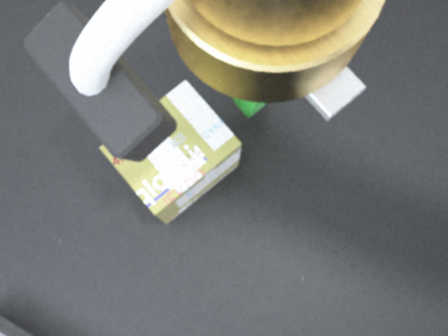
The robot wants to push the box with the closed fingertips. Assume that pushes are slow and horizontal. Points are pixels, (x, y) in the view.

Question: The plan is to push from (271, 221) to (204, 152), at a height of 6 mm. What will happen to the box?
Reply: It slides, and turns counterclockwise by about 25° (seen from above).
